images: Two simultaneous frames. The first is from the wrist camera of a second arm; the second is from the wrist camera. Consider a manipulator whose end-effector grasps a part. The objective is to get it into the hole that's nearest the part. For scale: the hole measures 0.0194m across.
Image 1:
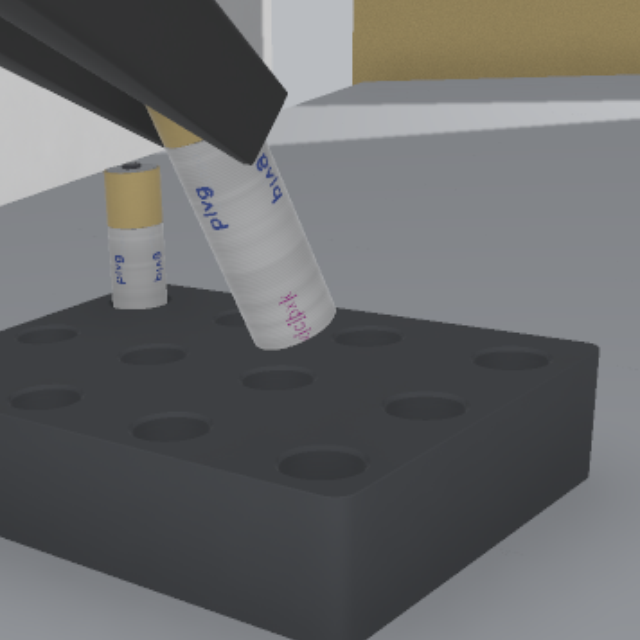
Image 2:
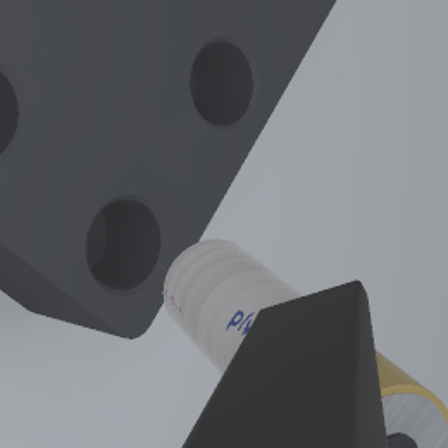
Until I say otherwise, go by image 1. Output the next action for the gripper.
Swing the part's tail end 20° right and 11° farther from the camera, pivoting on its tip. Shift the part 0.0055 m right and 0.0042 m farther from the camera. Then slide it straight in.
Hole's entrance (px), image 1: [321, 461]
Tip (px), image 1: [295, 326]
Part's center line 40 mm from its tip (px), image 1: [221, 157]
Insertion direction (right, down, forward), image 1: [0.08, 0.91, 0.40]
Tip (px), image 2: [210, 286]
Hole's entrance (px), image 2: [128, 245]
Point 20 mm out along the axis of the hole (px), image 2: [189, 255]
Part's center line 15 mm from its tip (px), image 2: [241, 314]
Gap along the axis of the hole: 0.0326 m
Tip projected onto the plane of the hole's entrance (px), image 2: [105, 266]
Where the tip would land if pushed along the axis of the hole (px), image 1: [297, 469]
